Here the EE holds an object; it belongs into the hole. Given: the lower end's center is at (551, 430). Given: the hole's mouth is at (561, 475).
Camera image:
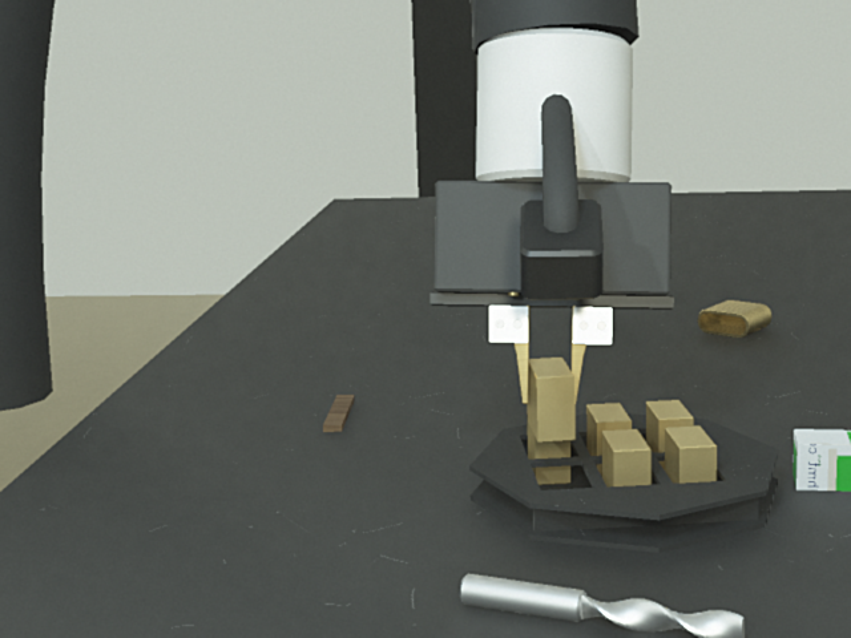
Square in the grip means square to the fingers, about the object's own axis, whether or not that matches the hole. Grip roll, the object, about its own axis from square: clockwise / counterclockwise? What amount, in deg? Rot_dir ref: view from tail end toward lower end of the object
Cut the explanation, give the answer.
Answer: counterclockwise, 10.4°
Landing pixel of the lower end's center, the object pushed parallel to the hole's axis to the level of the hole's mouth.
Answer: (551, 477)
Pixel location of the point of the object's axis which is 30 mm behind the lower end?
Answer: (549, 369)
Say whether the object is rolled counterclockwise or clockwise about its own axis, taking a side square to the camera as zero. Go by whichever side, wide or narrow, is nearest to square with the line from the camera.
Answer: counterclockwise
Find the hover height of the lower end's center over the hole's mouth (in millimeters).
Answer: 22.8 mm
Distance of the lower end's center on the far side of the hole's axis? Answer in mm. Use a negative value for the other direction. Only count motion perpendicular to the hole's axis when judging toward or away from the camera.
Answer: -2.8
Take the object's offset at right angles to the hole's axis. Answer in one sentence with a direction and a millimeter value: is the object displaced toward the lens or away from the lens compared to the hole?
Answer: It is displaced 2.8 mm toward the lens.
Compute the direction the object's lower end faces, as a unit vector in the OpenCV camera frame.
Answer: [0.04, 0.97, 0.25]
